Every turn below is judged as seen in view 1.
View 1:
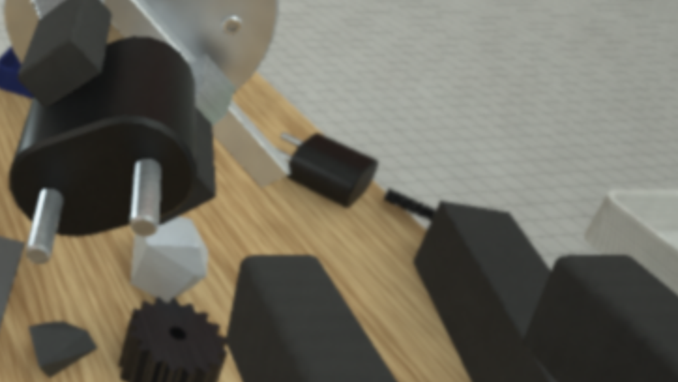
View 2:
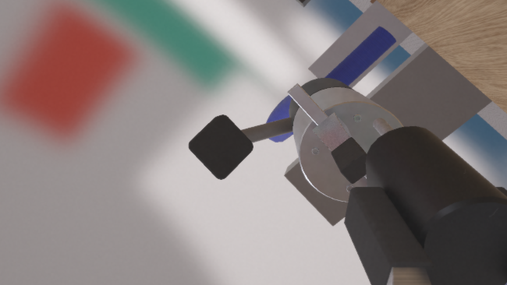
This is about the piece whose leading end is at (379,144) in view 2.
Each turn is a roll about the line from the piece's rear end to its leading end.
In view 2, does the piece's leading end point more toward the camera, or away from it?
Away

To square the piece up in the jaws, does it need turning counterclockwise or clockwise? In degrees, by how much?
14 deg counterclockwise
